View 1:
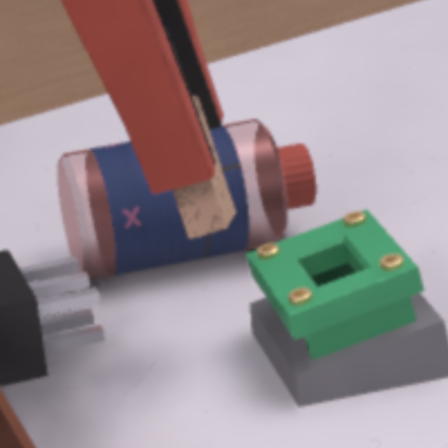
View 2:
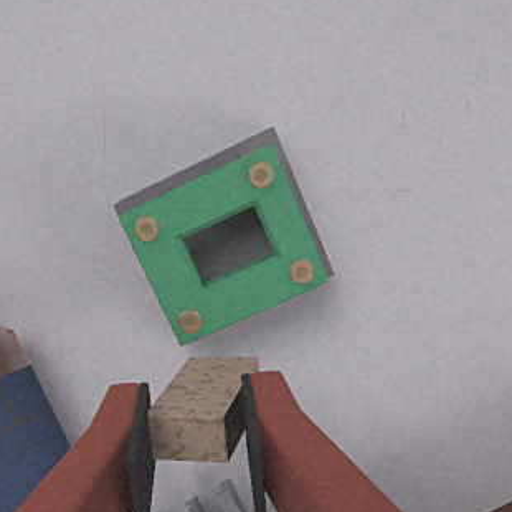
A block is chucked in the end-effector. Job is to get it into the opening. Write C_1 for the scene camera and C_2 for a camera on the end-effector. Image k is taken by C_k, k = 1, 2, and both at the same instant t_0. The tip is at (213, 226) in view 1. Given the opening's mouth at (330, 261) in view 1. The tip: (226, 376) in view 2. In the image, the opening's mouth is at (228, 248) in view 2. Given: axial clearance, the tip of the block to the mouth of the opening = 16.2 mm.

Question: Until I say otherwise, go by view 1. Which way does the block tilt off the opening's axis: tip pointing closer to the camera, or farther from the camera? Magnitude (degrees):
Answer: closer, 15°

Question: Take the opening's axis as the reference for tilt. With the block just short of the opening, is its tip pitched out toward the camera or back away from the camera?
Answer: Out toward the camera

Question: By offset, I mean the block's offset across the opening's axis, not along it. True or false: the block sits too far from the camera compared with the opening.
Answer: True

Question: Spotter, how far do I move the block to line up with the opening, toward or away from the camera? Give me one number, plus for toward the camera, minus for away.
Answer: +8.1 mm

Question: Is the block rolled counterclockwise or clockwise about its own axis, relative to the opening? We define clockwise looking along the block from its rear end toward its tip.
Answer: clockwise
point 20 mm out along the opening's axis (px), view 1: (312, 197)
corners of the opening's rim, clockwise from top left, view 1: (295, 255), (342, 238), (365, 266), (317, 284)
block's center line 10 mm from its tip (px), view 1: (201, 192)
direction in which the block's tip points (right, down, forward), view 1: [0.32, 0.91, 0.26]
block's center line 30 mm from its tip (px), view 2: (192, 429)
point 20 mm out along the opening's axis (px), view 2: (228, 261)
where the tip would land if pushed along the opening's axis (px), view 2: (226, 358)
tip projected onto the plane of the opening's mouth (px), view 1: (228, 276)

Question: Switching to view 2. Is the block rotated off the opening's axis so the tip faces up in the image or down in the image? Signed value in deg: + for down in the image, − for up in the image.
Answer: -6

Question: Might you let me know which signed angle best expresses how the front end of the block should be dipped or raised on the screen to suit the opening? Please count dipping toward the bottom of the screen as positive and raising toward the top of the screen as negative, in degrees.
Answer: +6°
